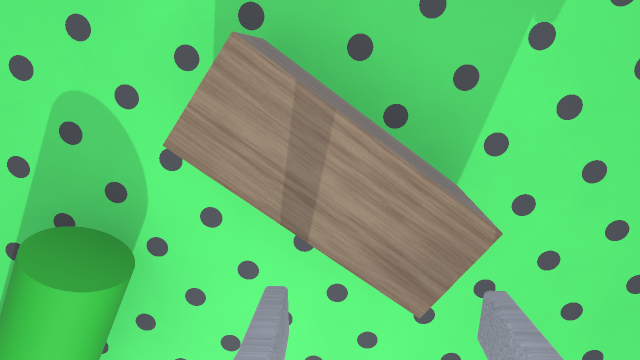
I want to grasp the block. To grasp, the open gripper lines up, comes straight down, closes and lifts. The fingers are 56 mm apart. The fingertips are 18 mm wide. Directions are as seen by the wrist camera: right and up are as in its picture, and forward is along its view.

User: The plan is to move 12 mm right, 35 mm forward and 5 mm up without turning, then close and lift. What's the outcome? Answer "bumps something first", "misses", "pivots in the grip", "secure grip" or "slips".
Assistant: slips

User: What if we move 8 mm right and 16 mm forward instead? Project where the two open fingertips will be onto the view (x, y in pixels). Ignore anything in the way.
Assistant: [316, 295] and [485, 299]

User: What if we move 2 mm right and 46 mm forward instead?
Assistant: [302, 274] and [438, 276]

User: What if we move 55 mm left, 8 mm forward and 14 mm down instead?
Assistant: [115, 348] and [291, 352]
